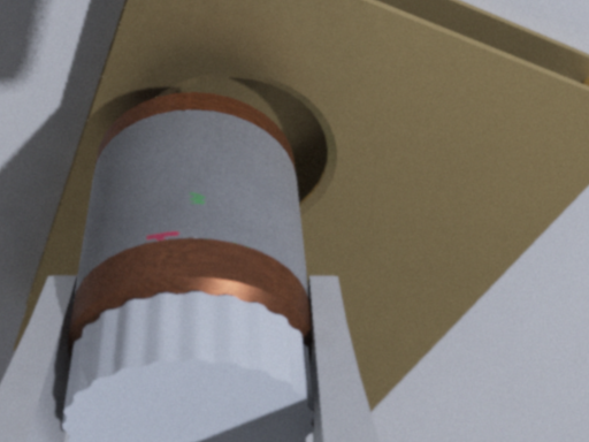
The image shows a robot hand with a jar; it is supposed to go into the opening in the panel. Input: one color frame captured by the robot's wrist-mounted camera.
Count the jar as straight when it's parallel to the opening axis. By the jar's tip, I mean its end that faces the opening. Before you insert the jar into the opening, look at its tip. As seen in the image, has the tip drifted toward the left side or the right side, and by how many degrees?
The left side, 3 degrees
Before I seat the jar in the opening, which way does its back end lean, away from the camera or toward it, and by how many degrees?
Away from the camera, by 3 degrees.
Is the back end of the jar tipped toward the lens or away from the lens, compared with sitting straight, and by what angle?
Away from the lens, 3°
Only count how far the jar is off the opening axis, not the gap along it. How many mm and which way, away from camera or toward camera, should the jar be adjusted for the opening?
4.7 mm away from the camera.
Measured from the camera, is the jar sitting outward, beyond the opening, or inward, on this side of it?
Inward
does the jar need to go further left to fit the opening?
no
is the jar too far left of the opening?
yes
